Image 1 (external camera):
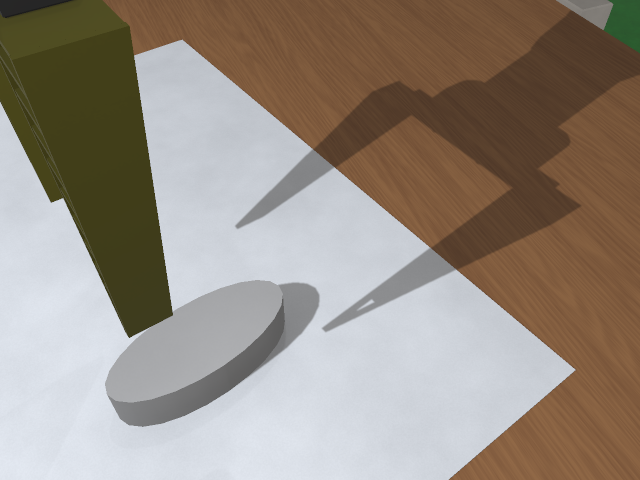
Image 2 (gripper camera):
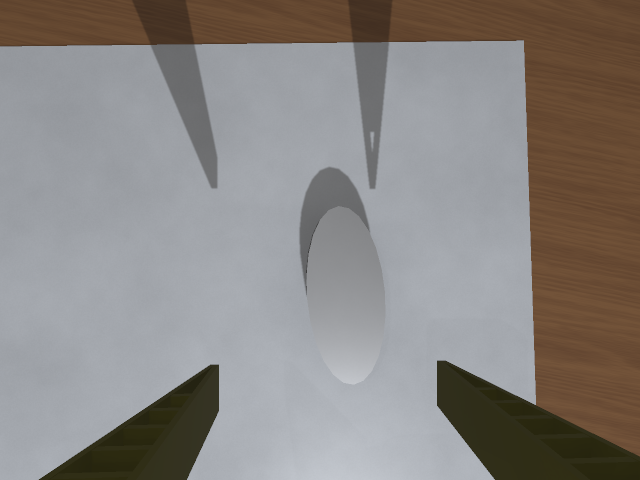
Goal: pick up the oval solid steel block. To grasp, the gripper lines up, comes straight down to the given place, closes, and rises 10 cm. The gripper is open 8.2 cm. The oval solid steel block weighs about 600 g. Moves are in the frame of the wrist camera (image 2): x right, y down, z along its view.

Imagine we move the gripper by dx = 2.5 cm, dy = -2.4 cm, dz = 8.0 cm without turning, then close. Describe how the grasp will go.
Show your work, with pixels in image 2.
Open fingertips: [298, 293] and [439, 292]
Their height above the table: 1.1 cm
Way in: clear.
The fingers overlap it by 1.4 cm from their tips.
Width at the pads: 4.2 cm
Once gripped, the pads press on it head-on.
Weight: about 600 g
Center of mass: [343, 292], 0.1 cm horizontally from the middle of where it's gripped
The pads can hold that.
Answer: It's held firmly, and lifts cleanly.

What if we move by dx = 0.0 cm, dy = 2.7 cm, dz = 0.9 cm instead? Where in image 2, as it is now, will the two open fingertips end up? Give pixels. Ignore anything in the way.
[225, 447] and [430, 441]
